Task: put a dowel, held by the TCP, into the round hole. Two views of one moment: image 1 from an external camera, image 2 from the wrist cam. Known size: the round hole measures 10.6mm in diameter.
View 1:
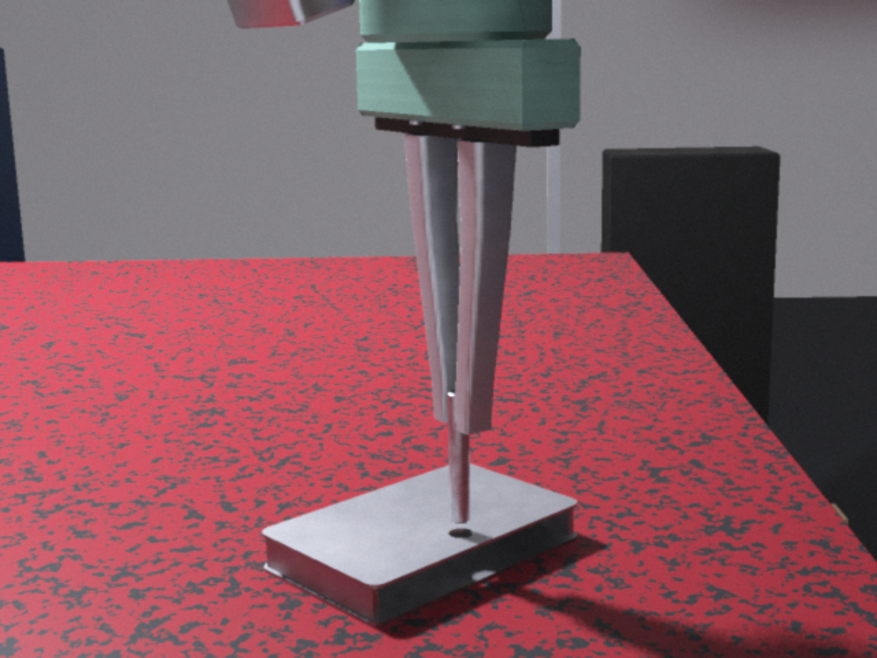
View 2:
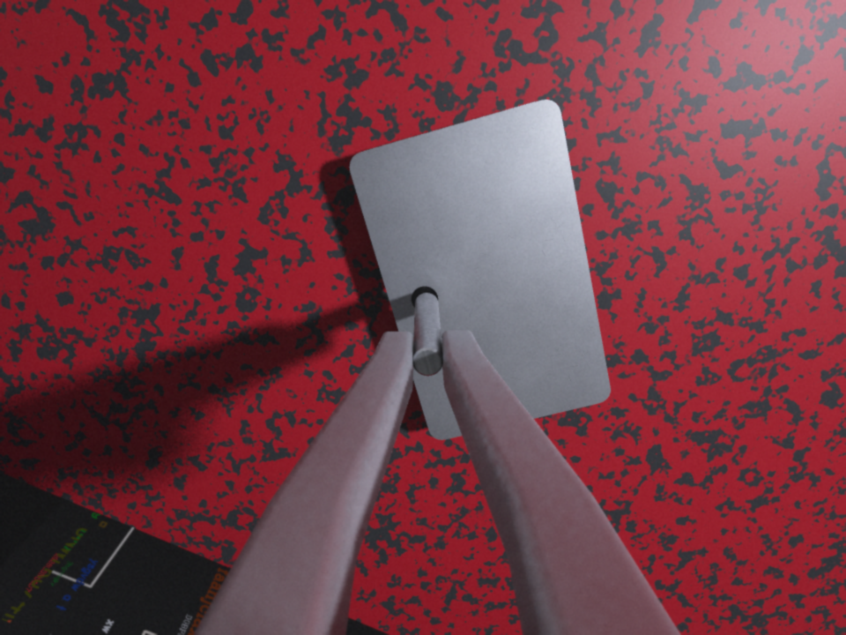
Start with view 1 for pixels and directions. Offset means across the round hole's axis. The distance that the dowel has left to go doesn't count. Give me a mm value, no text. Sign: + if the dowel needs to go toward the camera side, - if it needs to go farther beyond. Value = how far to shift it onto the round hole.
0.7
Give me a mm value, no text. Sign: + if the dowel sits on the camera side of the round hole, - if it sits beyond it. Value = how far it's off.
-0.7
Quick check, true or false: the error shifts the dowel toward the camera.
False
